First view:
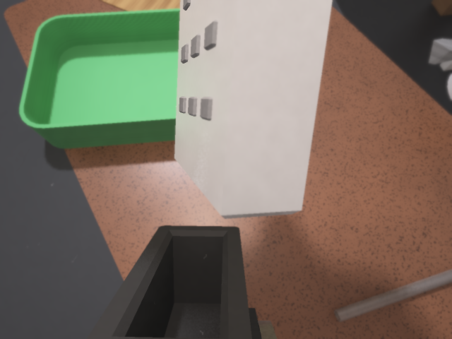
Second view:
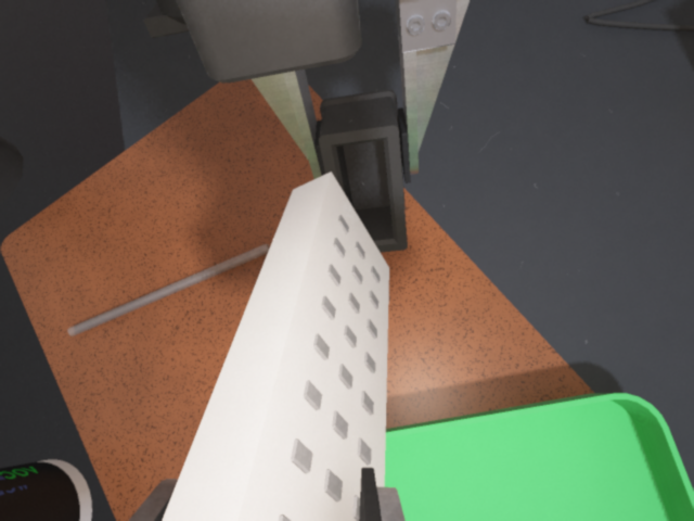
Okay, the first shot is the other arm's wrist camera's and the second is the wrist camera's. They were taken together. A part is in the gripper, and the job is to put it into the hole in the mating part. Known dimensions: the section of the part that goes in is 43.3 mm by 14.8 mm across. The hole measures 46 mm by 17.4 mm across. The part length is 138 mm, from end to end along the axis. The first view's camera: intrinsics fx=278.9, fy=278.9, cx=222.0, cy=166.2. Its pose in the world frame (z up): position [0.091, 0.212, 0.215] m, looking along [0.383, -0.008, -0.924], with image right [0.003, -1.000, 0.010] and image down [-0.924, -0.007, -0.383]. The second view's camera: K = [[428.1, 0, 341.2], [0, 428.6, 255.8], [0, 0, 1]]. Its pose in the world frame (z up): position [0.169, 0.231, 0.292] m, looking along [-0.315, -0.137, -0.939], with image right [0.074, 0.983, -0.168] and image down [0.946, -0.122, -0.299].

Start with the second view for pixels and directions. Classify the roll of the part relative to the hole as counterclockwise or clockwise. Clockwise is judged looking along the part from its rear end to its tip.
counterclockwise

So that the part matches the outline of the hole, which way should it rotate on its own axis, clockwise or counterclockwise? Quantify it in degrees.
20.1 degrees clockwise

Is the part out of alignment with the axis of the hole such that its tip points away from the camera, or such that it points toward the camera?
away

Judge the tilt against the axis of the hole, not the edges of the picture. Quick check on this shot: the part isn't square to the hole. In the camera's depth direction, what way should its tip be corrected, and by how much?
Toward the camera, 3.0°

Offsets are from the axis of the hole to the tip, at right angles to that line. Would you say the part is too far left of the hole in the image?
Yes

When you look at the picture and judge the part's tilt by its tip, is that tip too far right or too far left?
The tip is too far right.

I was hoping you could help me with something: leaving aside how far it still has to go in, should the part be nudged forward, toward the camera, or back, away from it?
back

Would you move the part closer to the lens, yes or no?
No
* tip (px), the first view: (220, 181)
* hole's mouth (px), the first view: (188, 266)
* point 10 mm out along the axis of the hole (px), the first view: (188, 229)
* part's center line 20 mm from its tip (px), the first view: (227, 94)
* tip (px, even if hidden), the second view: (344, 229)
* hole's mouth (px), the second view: (367, 198)
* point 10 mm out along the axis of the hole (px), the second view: (367, 212)
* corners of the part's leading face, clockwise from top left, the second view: (298, 189), (330, 174), (385, 264), (355, 275)
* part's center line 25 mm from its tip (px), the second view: (336, 274)
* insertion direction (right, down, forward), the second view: [0.03, -0.65, 0.76]
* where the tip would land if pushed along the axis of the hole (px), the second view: (345, 193)
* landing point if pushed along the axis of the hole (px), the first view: (220, 273)

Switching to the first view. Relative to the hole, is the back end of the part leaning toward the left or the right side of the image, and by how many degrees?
Toward the right side, 3.6 degrees

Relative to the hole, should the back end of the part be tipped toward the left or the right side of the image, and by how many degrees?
Toward the left side, 3.6 degrees
